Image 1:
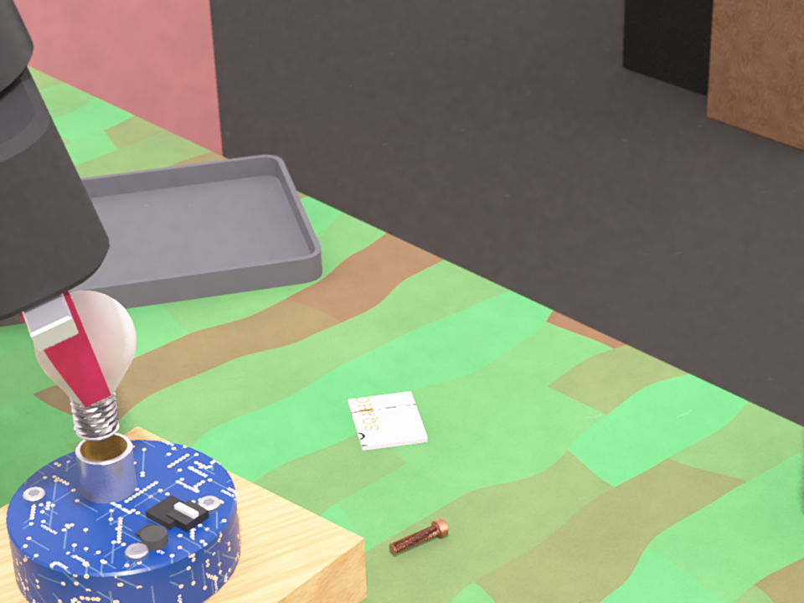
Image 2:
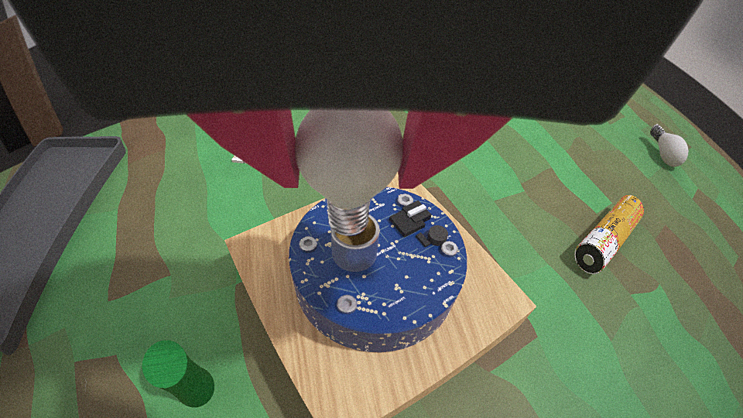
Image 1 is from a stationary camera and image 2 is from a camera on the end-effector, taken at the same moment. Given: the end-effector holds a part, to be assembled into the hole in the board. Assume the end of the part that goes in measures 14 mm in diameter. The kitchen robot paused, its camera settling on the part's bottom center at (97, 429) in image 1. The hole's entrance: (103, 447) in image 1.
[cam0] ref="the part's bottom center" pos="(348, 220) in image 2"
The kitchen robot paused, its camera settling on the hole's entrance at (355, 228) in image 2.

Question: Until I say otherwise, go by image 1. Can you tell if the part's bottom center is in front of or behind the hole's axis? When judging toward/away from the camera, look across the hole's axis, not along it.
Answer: Behind
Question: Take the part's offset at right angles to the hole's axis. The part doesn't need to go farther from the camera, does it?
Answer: No, it doesn't.
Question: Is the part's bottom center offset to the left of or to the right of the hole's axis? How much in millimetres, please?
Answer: Left, 1.2 mm
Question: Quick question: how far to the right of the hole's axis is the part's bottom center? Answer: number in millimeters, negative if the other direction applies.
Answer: -1.2
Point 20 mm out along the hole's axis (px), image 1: (96, 392)
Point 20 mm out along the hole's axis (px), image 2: (356, 188)
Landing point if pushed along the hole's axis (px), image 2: (348, 230)
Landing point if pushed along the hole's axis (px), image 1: (99, 443)
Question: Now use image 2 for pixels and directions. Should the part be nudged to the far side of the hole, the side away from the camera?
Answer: Yes
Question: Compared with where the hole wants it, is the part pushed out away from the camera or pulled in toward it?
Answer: Pulled in
